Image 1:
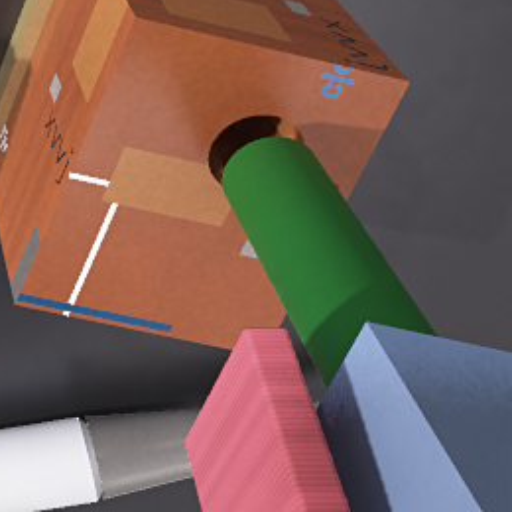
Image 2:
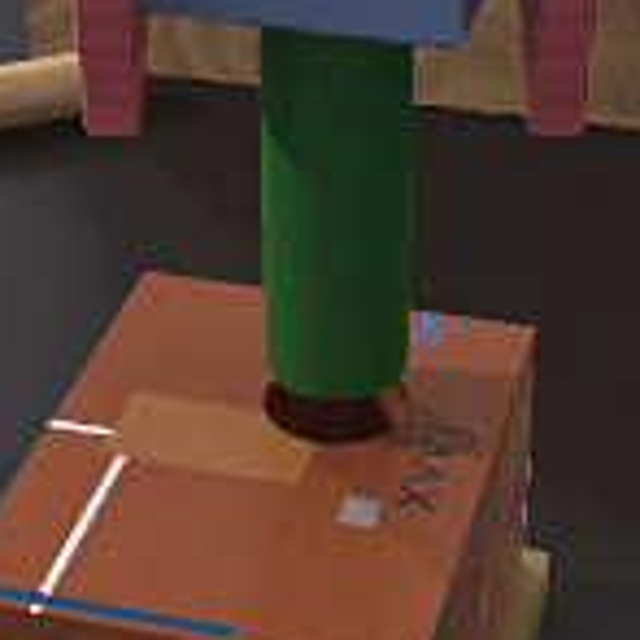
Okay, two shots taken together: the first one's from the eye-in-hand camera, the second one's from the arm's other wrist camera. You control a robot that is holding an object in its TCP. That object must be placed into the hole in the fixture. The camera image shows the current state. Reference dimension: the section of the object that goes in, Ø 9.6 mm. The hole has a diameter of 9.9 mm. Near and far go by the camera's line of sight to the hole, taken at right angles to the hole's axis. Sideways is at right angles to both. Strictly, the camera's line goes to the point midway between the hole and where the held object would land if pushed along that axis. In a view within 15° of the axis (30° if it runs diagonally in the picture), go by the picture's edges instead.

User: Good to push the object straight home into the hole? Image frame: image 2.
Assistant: Yes. It's lined up and straight, so push it straight in.
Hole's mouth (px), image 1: (256, 155)
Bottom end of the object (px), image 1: (270, 176)
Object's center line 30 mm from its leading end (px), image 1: (439, 458)
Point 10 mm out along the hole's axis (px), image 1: (298, 225)
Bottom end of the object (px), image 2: (336, 357)
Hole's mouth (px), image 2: (336, 400)
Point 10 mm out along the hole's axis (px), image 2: (336, 274)
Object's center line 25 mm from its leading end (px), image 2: (336, 19)
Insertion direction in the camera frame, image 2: [0.00, 0.88, 0.47]
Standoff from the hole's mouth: 3 mm
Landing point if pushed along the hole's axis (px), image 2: (336, 399)
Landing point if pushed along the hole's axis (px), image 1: (256, 154)
